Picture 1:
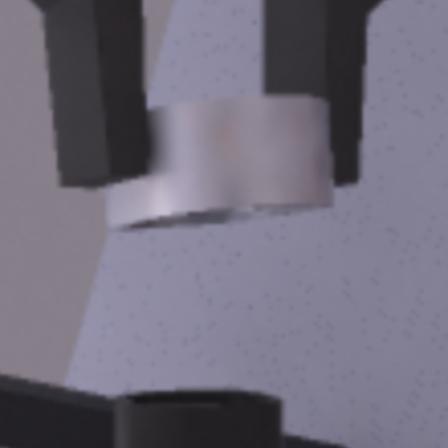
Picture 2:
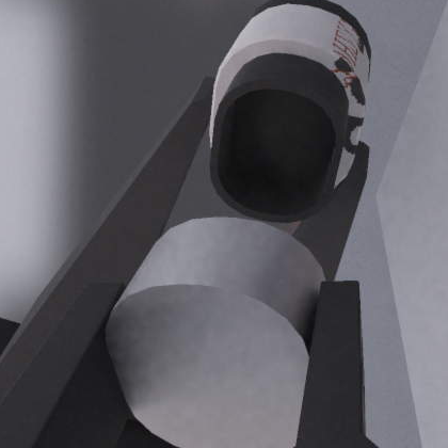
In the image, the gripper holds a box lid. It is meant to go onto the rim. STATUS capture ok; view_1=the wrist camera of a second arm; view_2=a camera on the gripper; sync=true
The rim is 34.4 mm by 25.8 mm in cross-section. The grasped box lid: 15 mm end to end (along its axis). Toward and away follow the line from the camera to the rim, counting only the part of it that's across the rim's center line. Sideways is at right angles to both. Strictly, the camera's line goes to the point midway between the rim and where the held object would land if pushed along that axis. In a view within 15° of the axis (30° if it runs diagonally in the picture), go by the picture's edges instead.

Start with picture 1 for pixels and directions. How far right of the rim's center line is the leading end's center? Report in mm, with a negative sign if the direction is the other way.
+4

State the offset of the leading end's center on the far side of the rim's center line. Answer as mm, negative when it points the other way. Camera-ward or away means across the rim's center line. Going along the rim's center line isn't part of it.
-12

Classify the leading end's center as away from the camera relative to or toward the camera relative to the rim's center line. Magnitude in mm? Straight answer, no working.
Toward, 12 mm

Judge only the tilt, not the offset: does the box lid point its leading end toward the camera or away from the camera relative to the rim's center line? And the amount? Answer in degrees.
Away, 1°

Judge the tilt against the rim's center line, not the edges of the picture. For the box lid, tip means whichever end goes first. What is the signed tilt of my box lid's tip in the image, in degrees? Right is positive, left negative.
4°

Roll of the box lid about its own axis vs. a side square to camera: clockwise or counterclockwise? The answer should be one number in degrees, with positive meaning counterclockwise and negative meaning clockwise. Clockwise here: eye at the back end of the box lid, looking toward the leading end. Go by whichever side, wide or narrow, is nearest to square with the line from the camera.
+29

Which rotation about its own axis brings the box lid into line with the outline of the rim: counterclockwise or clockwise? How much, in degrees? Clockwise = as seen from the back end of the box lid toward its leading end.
Clockwise, 14°
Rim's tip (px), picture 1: (195, 397)
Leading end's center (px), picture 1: (218, 218)
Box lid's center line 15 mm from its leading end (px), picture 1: (209, 120)
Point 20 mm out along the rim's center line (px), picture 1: (193, 278)
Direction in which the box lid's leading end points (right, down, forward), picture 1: [0.09, 0.99, 0.12]
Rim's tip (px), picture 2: (276, 156)
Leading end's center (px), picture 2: (243, 306)
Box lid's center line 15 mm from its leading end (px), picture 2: (214, 378)
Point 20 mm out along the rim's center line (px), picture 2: (256, 216)
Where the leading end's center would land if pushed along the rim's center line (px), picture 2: (272, 205)
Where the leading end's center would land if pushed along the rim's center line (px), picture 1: (221, 403)

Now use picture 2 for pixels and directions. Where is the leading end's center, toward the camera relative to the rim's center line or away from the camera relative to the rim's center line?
Away

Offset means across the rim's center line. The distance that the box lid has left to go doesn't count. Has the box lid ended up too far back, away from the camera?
Yes
